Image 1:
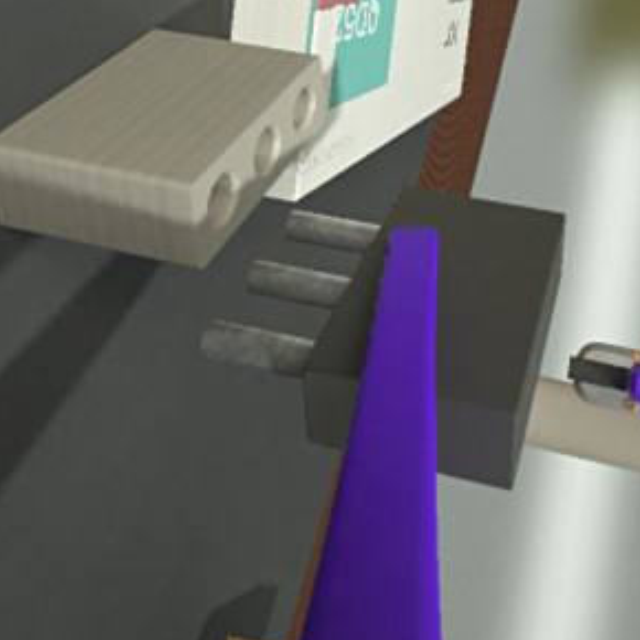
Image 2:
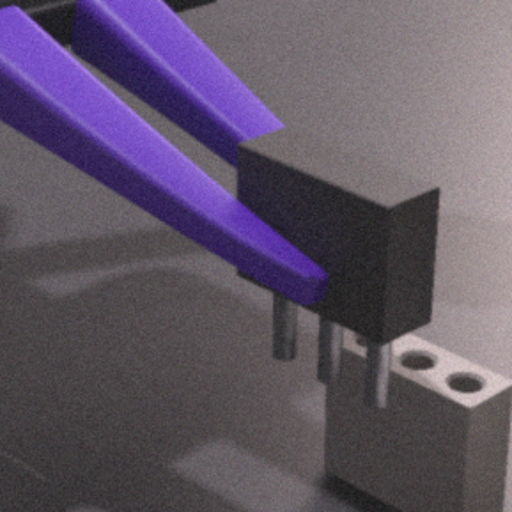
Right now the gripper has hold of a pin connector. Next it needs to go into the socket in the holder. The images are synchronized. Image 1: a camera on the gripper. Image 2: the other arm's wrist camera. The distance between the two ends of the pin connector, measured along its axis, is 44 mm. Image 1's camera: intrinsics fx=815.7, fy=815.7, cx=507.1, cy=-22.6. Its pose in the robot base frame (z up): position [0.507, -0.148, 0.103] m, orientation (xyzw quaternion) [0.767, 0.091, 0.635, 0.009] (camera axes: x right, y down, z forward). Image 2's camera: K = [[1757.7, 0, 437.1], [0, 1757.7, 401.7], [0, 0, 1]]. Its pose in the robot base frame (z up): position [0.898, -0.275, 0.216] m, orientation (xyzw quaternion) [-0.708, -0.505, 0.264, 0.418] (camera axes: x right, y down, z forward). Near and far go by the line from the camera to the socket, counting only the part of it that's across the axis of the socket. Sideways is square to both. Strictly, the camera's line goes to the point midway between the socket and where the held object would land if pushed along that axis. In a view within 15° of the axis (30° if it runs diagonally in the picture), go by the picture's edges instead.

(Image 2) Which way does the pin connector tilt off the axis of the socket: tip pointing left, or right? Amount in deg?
1 degree left

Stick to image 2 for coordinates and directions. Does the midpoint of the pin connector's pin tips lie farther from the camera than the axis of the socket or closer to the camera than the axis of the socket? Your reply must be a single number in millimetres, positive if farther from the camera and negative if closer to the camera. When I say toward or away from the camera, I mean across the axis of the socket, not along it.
-8.7

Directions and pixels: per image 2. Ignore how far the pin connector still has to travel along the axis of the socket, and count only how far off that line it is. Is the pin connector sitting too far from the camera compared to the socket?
No

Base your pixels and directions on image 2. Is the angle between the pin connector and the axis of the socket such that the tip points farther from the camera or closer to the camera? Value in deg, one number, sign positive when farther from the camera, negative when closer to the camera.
0
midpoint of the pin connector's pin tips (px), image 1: [254, 276]
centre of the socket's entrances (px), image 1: [267, 149]
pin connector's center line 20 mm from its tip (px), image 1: [382, 302]
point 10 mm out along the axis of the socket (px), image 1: [330, 161]
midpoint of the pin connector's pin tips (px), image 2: [329, 378]
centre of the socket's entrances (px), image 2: [418, 359]
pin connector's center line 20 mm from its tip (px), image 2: [332, 283]
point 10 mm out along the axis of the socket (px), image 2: [420, 314]
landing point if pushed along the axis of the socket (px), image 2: [329, 379]
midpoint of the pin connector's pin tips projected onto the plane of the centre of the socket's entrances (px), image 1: [252, 275]
